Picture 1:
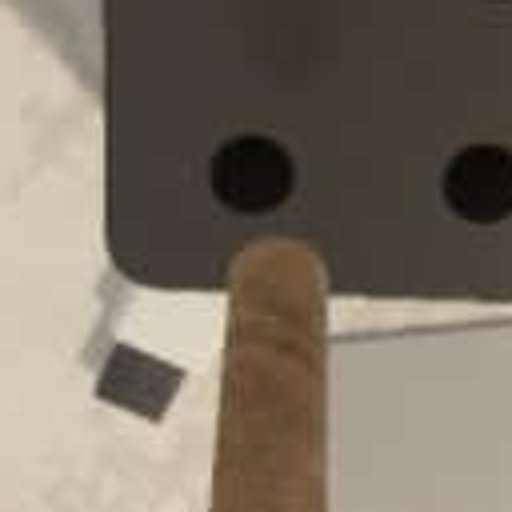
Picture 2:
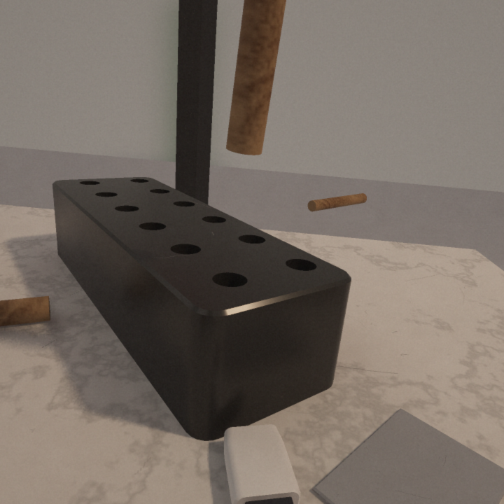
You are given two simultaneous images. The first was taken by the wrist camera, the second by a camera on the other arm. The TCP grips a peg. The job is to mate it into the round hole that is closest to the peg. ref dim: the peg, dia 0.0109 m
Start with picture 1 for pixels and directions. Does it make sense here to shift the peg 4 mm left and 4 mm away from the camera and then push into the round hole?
No. Swing the peg's tail end 7° toward the camera, pivoting on its tip. Then make that move, and guide it straight in.
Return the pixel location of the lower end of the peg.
(278,279)
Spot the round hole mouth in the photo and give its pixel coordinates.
(252,175)
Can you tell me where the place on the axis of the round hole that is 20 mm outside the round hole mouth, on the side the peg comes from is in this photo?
(246,235)
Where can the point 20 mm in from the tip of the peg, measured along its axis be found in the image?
(273,381)
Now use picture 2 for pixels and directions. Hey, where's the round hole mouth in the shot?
(229,279)
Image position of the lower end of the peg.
(243,150)
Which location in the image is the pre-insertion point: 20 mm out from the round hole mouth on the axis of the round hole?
(234,219)
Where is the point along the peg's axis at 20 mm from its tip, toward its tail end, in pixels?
(254,79)
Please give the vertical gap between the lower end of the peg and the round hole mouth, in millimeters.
40
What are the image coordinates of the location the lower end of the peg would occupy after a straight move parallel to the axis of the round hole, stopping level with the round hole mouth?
(234,273)
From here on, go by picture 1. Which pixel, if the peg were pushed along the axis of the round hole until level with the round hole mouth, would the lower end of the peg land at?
(284,152)
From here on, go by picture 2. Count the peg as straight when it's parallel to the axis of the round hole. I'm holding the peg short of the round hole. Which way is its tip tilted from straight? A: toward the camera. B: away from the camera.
B
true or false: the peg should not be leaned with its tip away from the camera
true
